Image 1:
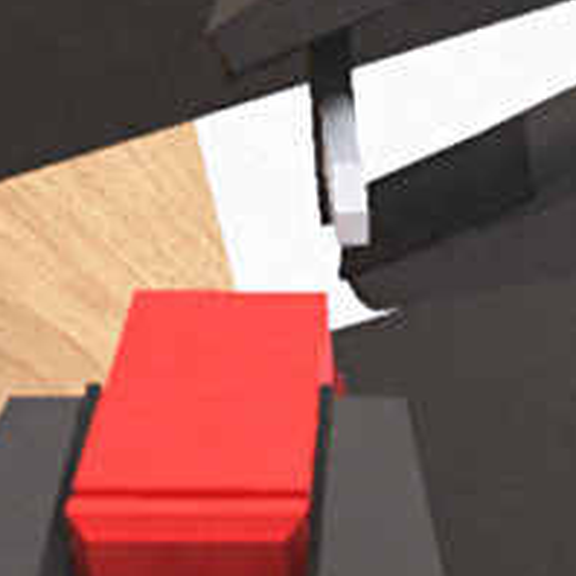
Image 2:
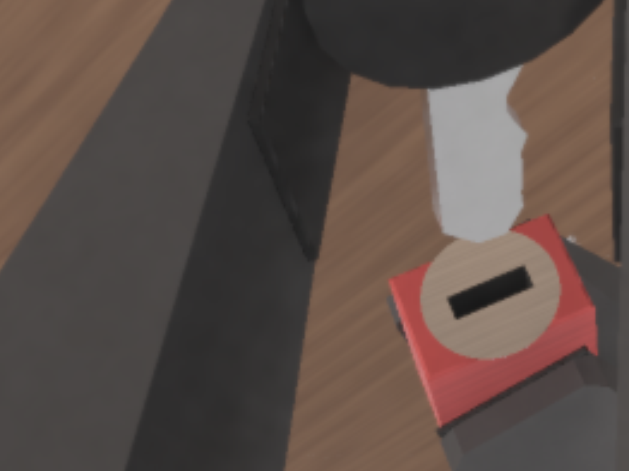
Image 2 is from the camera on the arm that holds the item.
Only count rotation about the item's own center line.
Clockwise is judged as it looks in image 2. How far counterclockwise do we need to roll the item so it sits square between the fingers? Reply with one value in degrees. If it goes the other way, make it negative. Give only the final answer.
-25
